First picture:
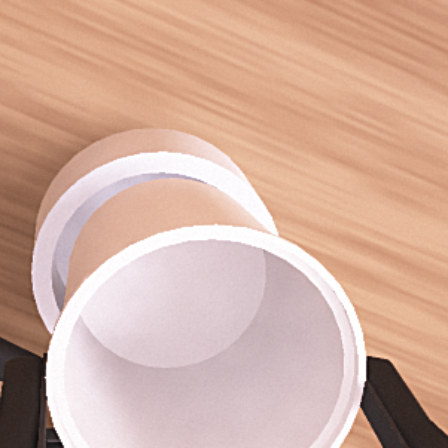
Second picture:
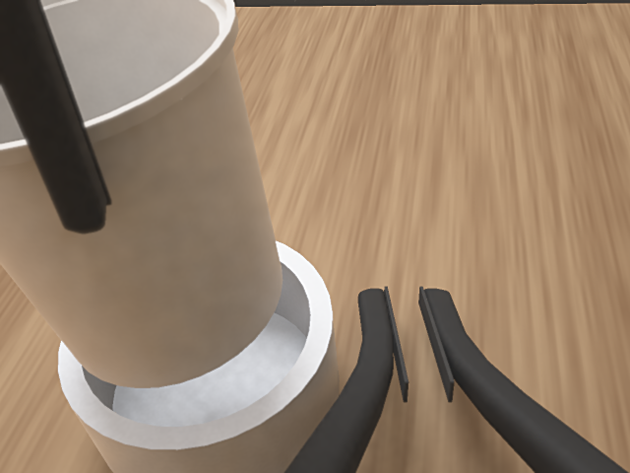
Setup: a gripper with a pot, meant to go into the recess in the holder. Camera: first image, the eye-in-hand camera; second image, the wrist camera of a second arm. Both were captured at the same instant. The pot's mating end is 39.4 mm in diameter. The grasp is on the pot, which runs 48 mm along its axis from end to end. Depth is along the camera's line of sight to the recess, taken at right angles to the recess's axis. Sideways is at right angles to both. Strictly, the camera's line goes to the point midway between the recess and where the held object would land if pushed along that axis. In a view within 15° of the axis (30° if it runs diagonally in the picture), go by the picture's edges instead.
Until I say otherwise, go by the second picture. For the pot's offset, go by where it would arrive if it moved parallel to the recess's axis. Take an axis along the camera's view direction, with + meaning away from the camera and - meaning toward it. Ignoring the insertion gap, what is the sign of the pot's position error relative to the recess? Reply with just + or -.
+

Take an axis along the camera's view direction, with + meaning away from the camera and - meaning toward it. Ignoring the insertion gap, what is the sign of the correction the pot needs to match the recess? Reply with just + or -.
-

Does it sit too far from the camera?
Yes.

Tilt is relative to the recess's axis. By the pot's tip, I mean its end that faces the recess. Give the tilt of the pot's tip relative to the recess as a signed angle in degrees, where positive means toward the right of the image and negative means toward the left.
+4°

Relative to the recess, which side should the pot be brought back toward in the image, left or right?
Right

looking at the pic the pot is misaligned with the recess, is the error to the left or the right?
to the left
